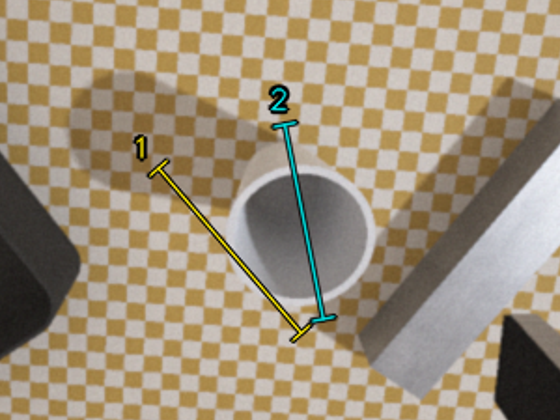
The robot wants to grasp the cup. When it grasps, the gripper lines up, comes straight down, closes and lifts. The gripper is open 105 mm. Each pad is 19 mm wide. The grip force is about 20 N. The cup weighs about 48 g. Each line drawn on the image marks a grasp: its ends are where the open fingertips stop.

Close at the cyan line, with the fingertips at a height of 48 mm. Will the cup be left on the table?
No
